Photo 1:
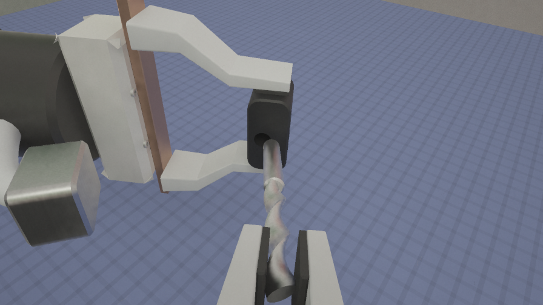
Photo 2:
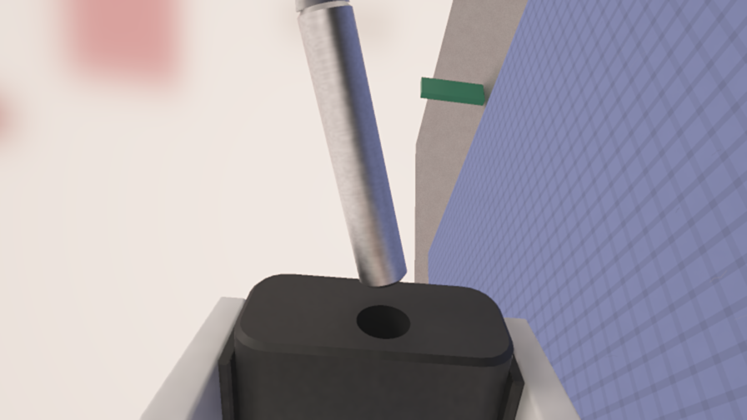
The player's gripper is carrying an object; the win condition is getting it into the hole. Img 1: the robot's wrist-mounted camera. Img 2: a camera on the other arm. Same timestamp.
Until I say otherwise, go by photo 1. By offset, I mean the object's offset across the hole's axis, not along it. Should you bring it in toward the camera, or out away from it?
Out away from it
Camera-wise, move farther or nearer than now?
Farther
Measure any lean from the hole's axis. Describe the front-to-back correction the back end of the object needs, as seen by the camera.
Leaning away from the camera
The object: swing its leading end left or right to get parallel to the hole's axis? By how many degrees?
5 deg right
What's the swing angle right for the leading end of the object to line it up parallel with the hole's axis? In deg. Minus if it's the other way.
5
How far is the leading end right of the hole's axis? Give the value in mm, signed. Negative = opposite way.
5
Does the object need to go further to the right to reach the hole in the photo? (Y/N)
N
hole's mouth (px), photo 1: [262, 140]
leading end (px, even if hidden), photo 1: [271, 146]
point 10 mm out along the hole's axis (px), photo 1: [259, 151]
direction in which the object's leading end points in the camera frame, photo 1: [-0.03, -0.39, 0.92]
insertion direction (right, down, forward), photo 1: [0.11, -0.62, 0.78]
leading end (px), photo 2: [384, 279]
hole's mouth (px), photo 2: [383, 321]
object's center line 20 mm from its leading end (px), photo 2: [359, 169]
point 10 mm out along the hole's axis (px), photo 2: [388, 270]
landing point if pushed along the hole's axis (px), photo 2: [381, 302]
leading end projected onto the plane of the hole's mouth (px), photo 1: [272, 140]
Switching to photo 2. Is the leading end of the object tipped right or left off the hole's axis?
right
